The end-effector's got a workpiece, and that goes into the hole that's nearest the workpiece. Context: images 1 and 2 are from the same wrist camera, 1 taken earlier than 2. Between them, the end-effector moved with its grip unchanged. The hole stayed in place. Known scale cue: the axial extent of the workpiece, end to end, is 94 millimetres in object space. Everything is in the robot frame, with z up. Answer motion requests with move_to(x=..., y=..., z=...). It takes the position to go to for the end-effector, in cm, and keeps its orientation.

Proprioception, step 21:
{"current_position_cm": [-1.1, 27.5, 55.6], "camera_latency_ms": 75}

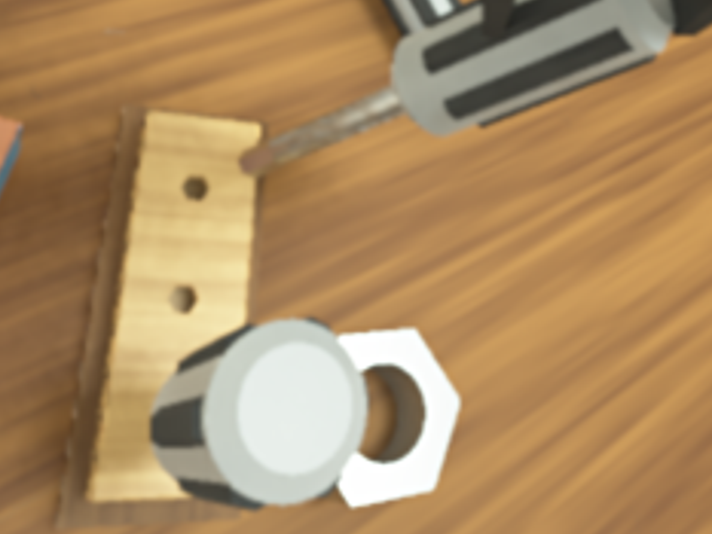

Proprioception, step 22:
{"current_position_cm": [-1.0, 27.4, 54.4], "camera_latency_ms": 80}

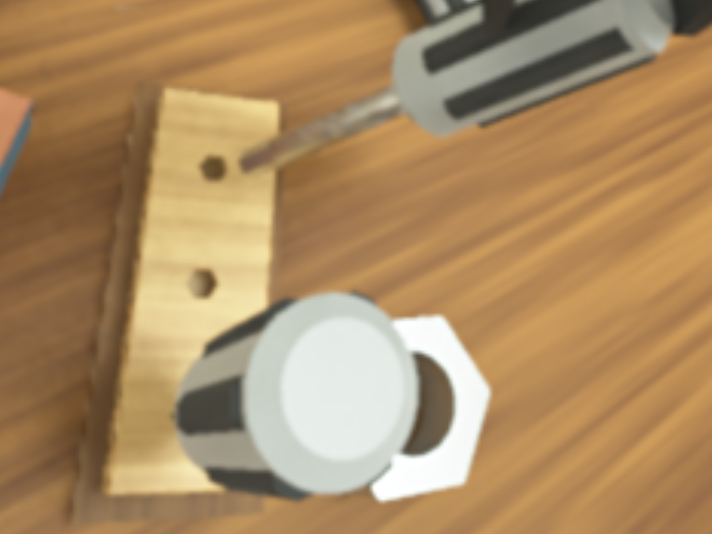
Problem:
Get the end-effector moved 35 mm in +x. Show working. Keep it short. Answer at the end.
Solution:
Now at [-1.0, 27.4, 54.4]
Move by [3.5, 0.0, 0.0]
x: -1.0 + 3.5 = 2.5
y: 27.4 + 0.0 = 27.4
z: 54.4 + 0.0 = 54.4
=> move_to(x=2.5, y=27.4, z=54.4)

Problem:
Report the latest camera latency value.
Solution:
80 ms
